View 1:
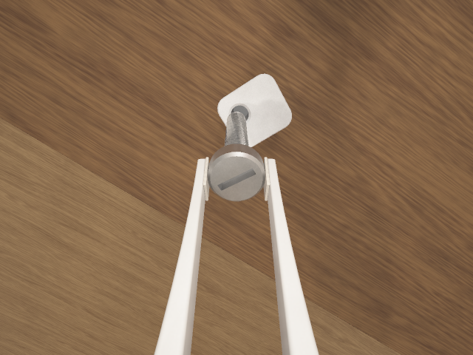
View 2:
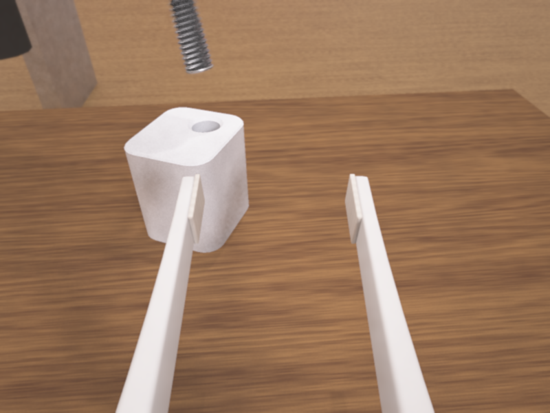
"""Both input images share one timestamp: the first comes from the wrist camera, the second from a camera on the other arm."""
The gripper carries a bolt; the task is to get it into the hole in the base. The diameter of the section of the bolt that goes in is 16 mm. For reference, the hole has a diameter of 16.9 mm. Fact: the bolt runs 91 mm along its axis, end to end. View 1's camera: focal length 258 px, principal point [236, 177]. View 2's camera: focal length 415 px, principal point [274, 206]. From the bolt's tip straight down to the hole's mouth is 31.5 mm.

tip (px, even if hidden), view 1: [236, 120]
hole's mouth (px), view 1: [239, 115]
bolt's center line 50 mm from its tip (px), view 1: [236, 146]
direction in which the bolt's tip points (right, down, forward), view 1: [0.00, -0.52, 0.85]
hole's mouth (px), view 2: [205, 124]
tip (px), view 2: [199, 69]
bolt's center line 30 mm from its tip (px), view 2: [184, 10]
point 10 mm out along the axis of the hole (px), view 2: [203, 108]
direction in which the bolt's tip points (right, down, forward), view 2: [0.18, 0.85, 0.49]
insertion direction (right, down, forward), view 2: [0.01, 0.78, 0.62]
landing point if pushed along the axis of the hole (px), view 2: [206, 122]
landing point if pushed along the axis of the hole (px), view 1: [237, 116]
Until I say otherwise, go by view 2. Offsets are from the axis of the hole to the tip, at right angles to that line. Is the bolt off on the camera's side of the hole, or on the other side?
the other side
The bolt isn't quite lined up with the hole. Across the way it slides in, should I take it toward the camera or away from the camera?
toward
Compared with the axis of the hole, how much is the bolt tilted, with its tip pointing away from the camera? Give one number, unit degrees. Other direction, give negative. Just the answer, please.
-10.2
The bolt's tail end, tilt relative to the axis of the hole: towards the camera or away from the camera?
away
